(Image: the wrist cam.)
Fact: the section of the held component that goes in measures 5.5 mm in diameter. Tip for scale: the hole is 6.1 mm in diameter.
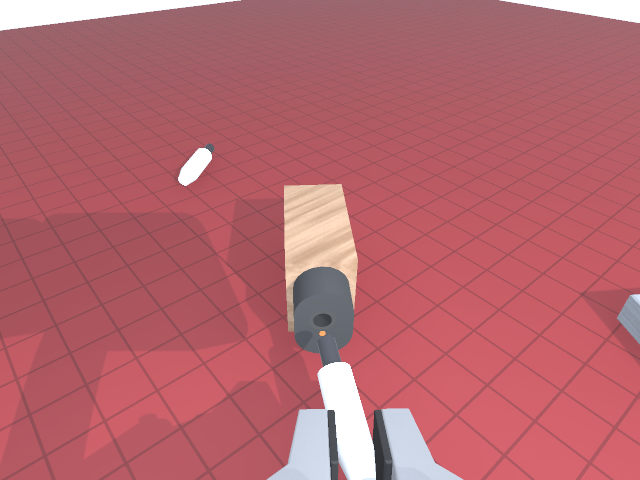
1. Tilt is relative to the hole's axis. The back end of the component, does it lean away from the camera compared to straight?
Yes
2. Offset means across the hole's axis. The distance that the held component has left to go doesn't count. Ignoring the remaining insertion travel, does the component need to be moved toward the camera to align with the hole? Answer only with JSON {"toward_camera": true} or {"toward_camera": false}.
{"toward_camera": false}
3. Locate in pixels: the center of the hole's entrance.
(322, 320)
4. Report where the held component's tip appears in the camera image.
(325, 338)
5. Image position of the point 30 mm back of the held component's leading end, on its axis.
(351, 438)
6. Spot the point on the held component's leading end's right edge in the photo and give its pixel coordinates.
(331, 337)
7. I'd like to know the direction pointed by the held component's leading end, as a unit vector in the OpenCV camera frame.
[-0.21, -0.69, 0.69]
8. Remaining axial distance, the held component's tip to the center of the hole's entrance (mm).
9.0 mm
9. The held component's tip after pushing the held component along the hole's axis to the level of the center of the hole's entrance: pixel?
(323, 316)
